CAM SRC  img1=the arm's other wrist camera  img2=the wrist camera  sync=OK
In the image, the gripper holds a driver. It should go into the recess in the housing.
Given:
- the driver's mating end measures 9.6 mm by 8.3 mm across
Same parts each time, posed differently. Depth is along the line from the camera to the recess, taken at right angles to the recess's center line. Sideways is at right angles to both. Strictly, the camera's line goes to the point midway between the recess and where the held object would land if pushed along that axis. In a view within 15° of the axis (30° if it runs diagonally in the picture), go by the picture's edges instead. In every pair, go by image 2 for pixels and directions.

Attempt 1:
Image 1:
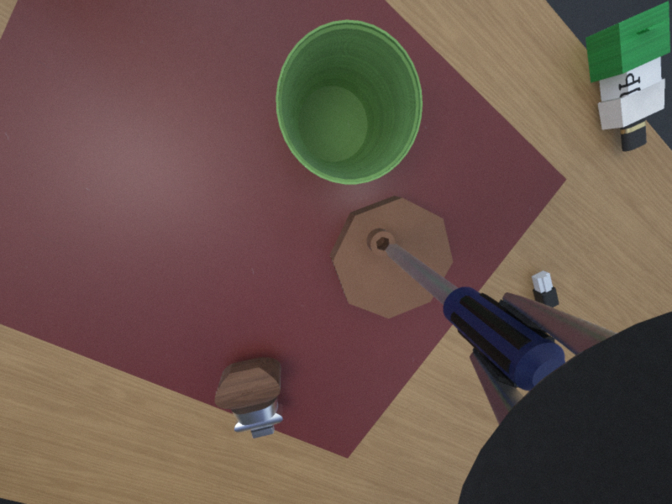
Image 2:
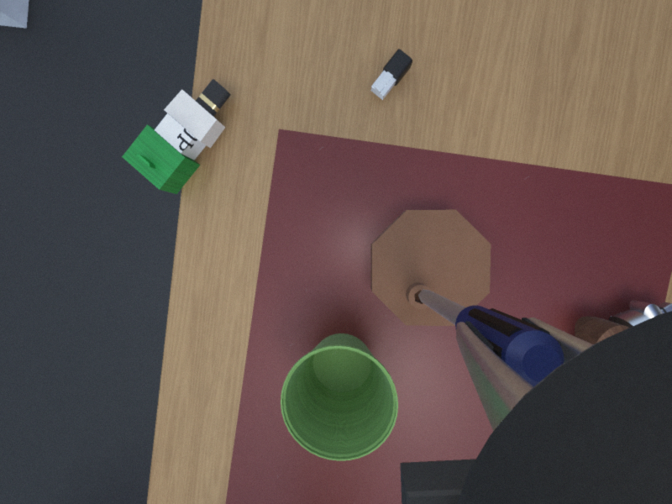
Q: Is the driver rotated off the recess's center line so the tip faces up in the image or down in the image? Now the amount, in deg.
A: down, 2 degrees
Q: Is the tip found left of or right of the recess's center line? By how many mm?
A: 0 mm
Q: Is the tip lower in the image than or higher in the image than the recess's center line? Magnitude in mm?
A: higher, 3 mm
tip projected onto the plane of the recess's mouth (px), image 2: [421, 292]
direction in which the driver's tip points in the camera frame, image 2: [0.03, -0.01, 1.00]

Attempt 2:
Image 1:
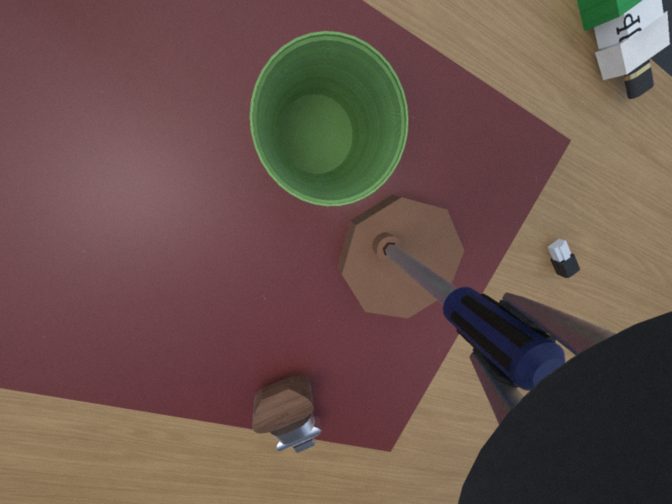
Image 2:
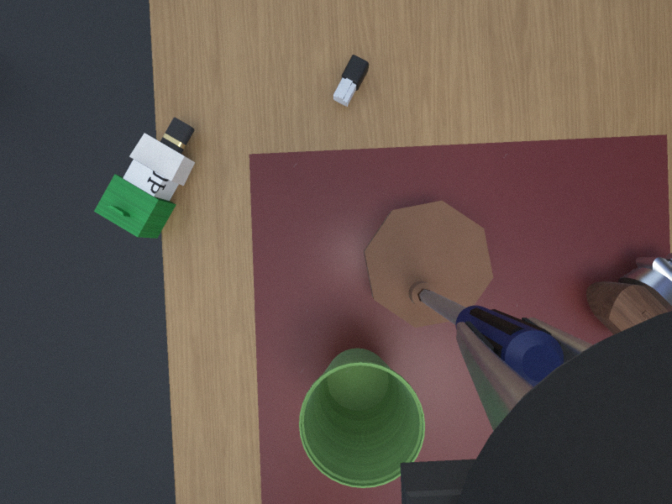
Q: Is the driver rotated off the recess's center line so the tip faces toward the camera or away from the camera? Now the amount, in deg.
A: 0 degrees
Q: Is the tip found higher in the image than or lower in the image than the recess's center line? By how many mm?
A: 0 mm
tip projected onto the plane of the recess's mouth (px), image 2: [424, 295]
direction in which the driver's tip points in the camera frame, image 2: [0.04, -0.01, 1.00]

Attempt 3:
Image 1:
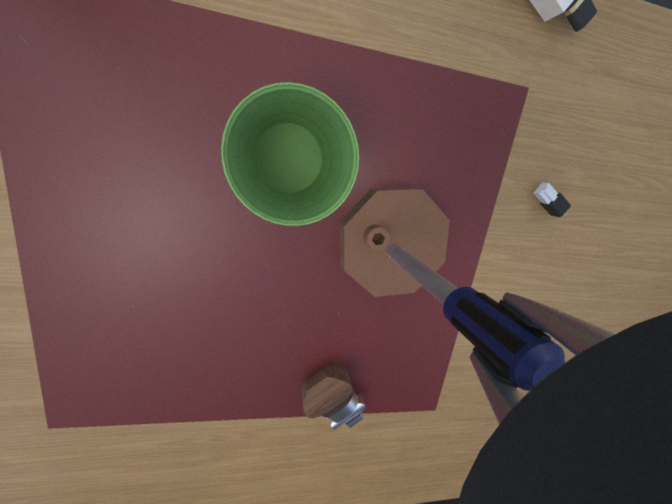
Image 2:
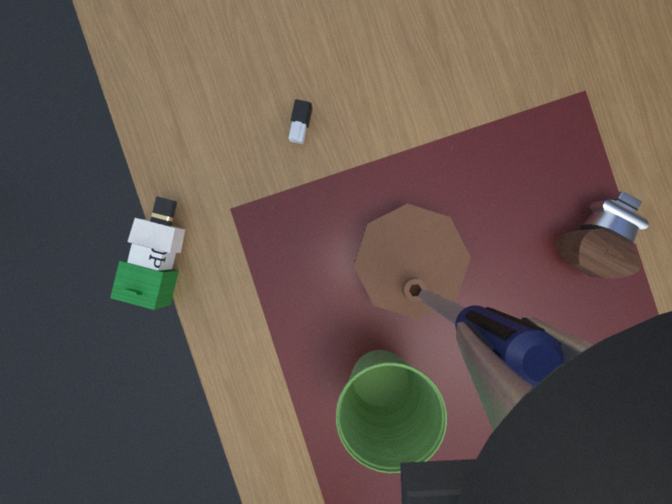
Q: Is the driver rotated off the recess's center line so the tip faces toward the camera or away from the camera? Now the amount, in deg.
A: 0 degrees
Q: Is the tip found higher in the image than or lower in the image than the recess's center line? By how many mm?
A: 0 mm
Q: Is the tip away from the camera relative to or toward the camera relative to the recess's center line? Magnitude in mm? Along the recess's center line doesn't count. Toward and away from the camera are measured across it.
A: 0 mm
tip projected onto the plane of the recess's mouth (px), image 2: [415, 290]
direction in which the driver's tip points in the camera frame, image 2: [0.03, -0.01, 1.00]

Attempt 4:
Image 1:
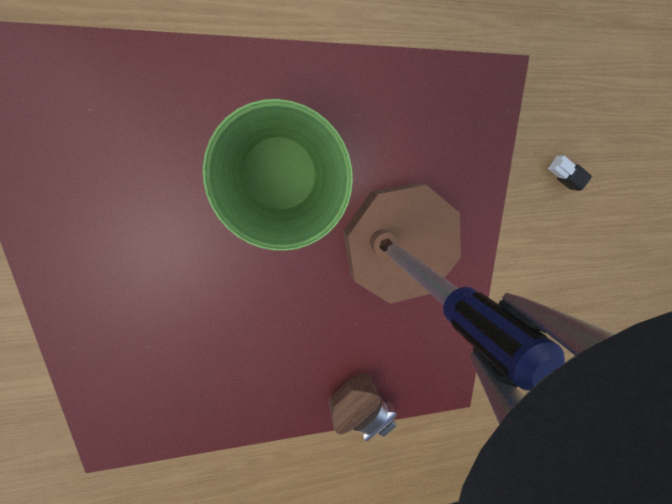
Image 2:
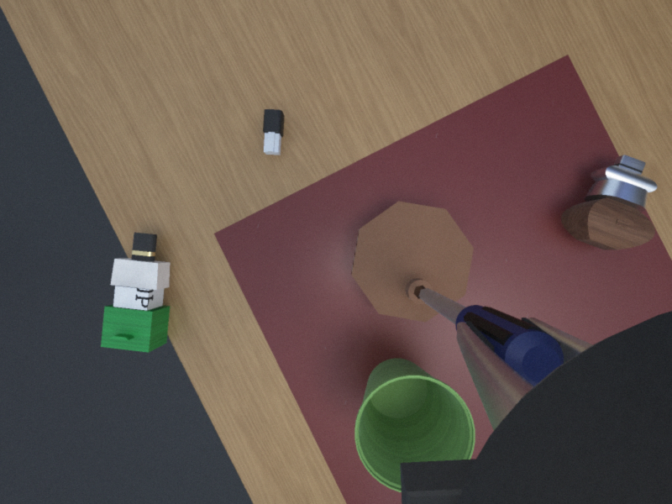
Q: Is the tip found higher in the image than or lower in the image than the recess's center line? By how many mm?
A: 0 mm
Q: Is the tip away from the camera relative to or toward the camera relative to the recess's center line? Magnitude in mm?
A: 0 mm
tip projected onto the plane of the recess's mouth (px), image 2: [420, 291]
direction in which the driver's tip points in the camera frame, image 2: [0.04, -0.02, 1.00]

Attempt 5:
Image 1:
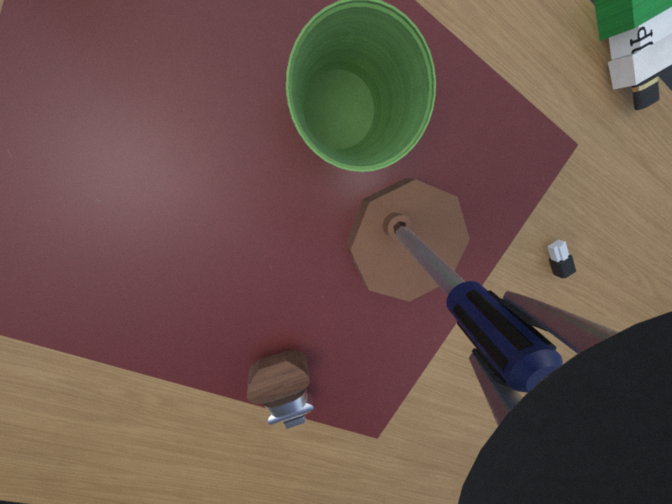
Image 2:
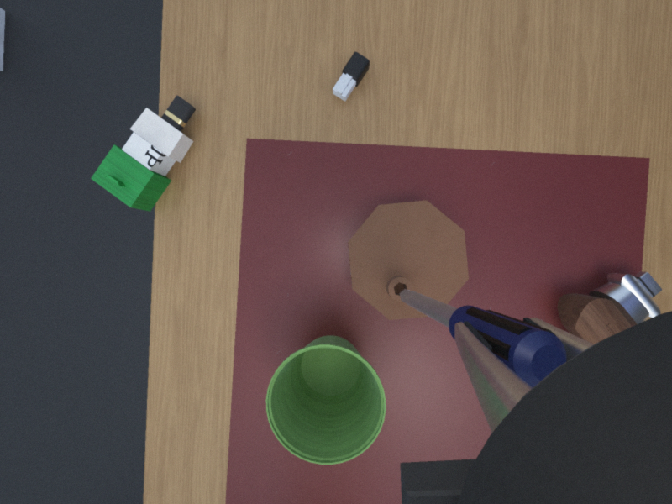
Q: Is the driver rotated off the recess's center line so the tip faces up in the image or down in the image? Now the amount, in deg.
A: 0 degrees
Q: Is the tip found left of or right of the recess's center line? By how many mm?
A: right, 2 mm
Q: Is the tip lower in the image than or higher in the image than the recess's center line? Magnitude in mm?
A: lower, 3 mm
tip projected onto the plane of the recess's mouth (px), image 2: [402, 293]
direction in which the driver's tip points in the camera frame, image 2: [-0.09, -0.01, 1.00]

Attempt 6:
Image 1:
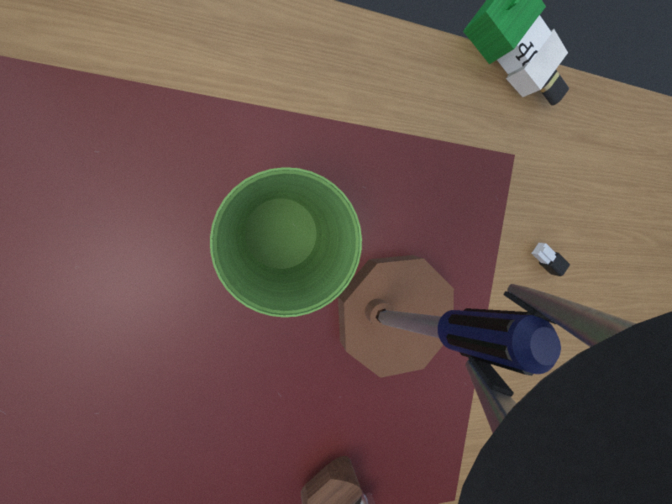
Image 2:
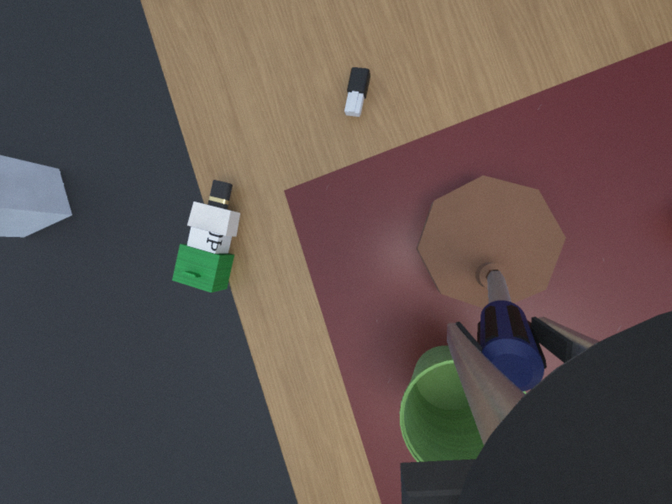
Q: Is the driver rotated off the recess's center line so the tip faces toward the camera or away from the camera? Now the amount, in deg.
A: away, 12 degrees
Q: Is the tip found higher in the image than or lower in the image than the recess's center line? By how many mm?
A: 0 mm
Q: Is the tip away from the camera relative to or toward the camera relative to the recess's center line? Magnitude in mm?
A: 0 mm
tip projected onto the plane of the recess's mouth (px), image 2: [494, 276]
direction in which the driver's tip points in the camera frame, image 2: [0.44, -0.15, 0.88]
